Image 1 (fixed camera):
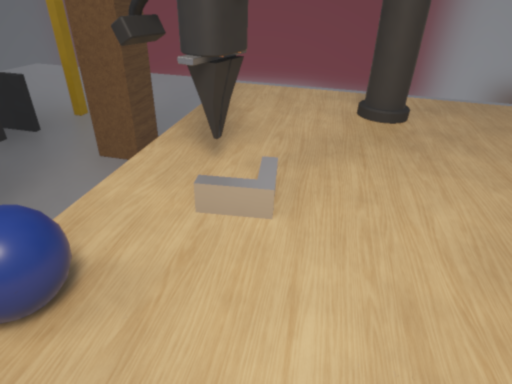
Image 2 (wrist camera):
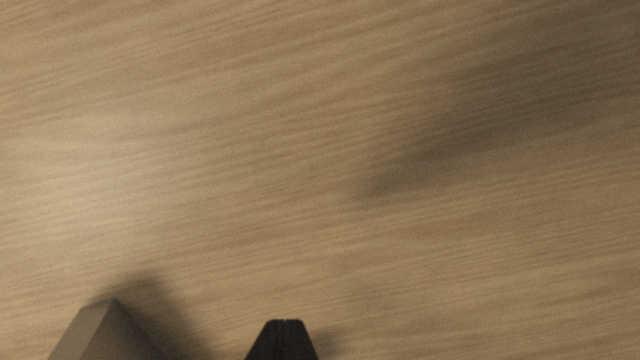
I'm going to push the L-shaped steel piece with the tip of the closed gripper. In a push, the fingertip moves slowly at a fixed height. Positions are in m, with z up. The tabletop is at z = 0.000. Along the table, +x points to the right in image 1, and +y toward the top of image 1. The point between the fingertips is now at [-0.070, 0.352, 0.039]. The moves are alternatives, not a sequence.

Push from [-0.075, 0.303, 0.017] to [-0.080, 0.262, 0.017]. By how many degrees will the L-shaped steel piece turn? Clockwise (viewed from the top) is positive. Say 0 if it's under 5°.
-19

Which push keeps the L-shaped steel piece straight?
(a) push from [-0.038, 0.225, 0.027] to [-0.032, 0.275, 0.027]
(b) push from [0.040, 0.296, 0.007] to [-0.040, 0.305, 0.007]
(a)

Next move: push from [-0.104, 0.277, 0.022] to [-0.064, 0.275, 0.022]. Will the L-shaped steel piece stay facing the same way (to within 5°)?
Yes

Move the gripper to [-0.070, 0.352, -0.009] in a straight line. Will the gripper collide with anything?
Yes.

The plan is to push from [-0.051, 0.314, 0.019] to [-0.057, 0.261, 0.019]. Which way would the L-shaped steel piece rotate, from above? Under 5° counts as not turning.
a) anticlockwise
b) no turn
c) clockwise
a

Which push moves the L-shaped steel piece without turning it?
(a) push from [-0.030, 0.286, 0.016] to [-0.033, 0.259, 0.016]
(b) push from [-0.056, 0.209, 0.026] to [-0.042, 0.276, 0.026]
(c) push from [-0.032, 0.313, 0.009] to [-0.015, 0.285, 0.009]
(a)
